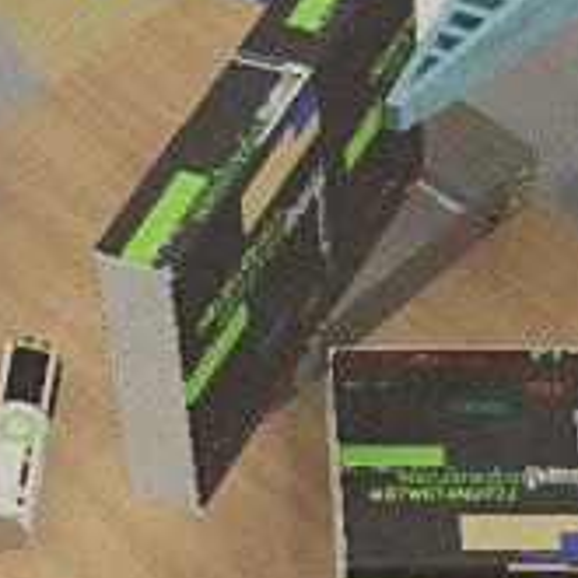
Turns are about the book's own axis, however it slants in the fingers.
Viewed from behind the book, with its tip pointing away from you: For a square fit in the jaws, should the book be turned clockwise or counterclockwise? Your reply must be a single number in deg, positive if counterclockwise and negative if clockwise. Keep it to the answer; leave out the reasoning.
4

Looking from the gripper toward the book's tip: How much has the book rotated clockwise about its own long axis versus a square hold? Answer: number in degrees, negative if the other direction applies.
4
